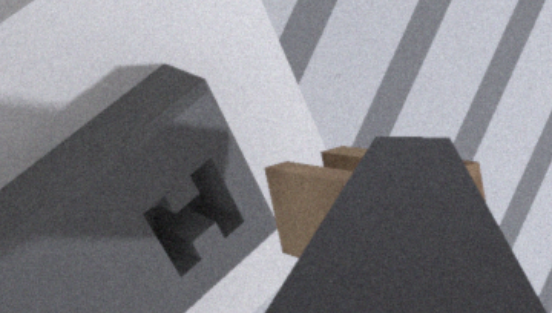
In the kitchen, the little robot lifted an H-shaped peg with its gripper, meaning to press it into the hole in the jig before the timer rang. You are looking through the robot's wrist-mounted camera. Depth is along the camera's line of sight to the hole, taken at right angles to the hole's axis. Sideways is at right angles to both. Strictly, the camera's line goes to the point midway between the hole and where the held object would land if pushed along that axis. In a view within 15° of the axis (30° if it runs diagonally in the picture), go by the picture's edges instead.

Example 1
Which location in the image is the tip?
(312, 198)
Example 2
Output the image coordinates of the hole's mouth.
(195, 218)
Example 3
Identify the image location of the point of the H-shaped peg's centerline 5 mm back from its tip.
(325, 201)
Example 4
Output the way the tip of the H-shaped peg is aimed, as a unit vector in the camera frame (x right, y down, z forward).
[-0.49, -0.09, 0.86]
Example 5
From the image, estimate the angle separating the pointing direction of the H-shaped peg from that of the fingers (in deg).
37°
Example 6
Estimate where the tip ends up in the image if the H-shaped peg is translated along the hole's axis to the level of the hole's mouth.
(254, 171)
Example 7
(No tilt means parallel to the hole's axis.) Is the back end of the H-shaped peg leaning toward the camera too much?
Yes
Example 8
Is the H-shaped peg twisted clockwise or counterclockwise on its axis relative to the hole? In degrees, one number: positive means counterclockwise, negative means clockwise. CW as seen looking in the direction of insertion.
-22
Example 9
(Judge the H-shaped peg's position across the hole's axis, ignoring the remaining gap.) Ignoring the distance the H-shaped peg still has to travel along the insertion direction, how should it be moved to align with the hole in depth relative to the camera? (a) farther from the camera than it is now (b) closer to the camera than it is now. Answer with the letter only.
b
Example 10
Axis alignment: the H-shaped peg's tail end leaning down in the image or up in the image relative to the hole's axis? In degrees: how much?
up, 5°
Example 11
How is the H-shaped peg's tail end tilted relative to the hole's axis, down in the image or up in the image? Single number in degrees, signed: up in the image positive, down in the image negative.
5
